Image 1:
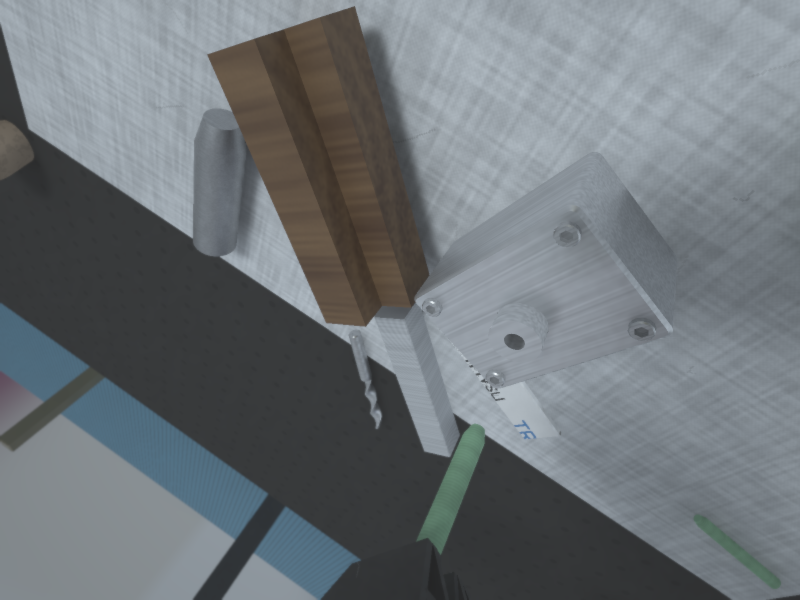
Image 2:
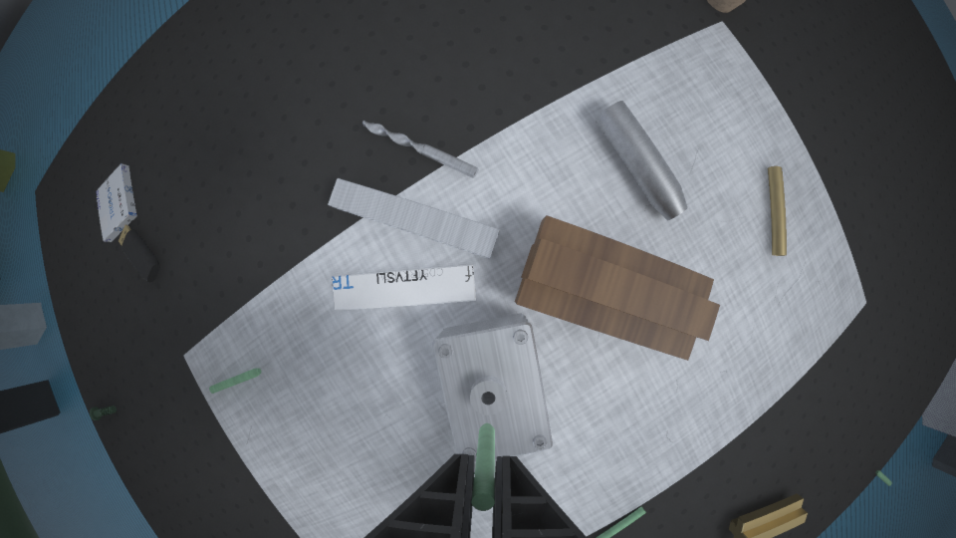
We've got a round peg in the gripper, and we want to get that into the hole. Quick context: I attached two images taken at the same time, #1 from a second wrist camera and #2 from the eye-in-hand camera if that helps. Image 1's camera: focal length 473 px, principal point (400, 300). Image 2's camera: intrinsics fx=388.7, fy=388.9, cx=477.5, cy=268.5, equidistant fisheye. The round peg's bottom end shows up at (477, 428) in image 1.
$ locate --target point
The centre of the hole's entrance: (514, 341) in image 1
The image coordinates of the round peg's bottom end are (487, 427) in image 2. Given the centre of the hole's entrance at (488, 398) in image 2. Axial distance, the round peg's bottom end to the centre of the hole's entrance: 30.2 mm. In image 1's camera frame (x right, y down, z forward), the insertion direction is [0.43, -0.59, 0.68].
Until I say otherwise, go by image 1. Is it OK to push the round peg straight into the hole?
Yes. It's lined up and straight, so push it straight in.
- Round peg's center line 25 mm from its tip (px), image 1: (435, 531)
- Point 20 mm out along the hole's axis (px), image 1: (491, 396)
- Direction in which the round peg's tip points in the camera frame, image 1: [0.43, -0.59, 0.68]
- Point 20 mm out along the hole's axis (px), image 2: (487, 416)
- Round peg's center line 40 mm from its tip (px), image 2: (483, 493)
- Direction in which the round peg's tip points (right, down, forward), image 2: [0.04, 0.01, 1.00]
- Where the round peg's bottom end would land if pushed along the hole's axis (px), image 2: (488, 398)
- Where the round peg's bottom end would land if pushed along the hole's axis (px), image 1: (514, 341)
